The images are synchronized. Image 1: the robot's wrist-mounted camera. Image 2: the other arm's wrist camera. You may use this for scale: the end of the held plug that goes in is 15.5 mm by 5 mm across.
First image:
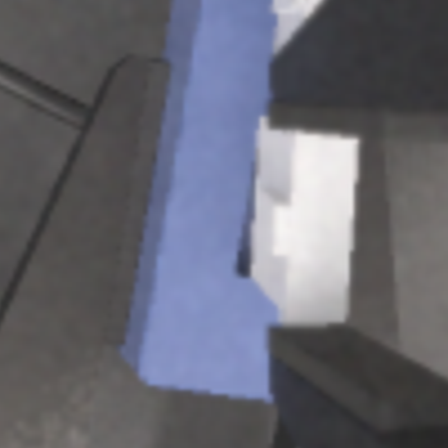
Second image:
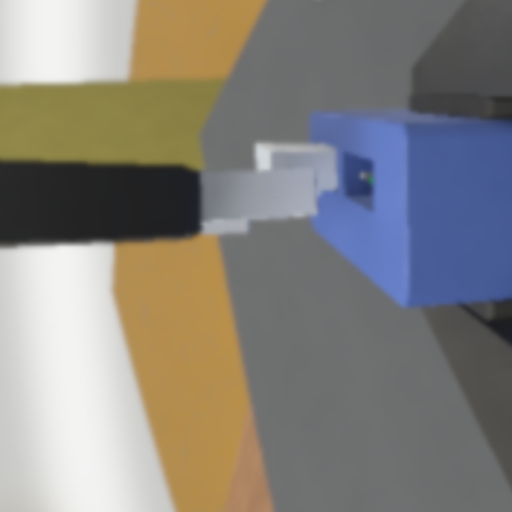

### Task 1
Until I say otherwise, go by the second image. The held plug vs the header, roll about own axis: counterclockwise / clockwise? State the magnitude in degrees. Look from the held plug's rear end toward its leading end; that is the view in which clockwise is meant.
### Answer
Counterclockwise, 9°
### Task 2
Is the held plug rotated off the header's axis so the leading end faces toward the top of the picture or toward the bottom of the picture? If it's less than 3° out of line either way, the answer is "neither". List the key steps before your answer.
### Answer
Leading end at (298, 194)
10 mm back along its center line: (214, 198)
If it were straight, that would be at (212, 197)
The difference has a component of 1.2 px toward the bottom of the picture
At about 8.79 px/mm, that's 1.2 / 8.79 = 0.1 mm
Its rear end leans asin(0.1 / 10) = 1° that way, so its leading end points toward the top of the picture
So: neither
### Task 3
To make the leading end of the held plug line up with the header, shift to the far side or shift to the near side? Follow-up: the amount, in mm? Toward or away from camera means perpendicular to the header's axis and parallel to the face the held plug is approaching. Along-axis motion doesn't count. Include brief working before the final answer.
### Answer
The second image: leading end at (298, 194), header at (357, 179)
The first image: leading end at (280, 196), header at (275, 200)
Let g be the gap along the axis, d the offset away from the second image's camera, and s the offset downward in the second image
s ≈ 1.4 mm
In the second image it looks 6.9 mm out along the axis: 0.98 g + 0.22 d = 6.9
In the first image it looks -0.5 mm across the axis (down is positive): -0.97 d + 0.25 s = -0.5
Solving: g = 6.8 mm, d = 0.9 mm
So: Near side, 0.9 mm
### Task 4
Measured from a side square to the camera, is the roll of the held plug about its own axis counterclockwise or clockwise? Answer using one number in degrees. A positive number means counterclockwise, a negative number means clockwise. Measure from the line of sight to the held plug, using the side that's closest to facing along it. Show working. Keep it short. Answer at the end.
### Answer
Across its leading end, its midline runs from (297, 173) to (300, 216)
Square to the camera, that would run from (297, 173) to (299, 216)
So it's rolled about 2° counterclockwise
So: 2
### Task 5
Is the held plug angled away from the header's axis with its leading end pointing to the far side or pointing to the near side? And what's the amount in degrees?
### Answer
Far side, 7°
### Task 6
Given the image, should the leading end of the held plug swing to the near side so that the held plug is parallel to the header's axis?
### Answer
Yes
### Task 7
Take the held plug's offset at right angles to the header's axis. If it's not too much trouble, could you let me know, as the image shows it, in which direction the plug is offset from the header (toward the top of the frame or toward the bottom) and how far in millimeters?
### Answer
Toward the bottom of the frame, 1.4 mm
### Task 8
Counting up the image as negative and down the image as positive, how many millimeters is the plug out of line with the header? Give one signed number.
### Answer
+1.4 mm
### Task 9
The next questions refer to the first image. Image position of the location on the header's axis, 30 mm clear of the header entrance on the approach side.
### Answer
(374, 231)
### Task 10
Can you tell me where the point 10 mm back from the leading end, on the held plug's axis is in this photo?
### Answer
(307, 219)
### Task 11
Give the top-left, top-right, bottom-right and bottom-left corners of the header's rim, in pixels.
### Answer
(261, 116), (315, 125), (287, 283), (233, 275)
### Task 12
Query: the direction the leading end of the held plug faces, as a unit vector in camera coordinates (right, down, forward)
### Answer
[-0.12, -0.13, 0.98]
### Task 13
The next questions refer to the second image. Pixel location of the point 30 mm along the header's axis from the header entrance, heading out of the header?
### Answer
(98, 187)
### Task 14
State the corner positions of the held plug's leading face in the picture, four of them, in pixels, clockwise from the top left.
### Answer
(280, 177), (316, 167), (319, 214), (283, 217)
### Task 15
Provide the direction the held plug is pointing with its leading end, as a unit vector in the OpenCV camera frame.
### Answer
[0.96, -0.02, 0.29]
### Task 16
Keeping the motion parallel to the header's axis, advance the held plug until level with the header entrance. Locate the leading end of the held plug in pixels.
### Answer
(356, 192)
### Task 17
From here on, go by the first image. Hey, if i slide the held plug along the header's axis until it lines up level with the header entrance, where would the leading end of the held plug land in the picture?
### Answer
(261, 191)
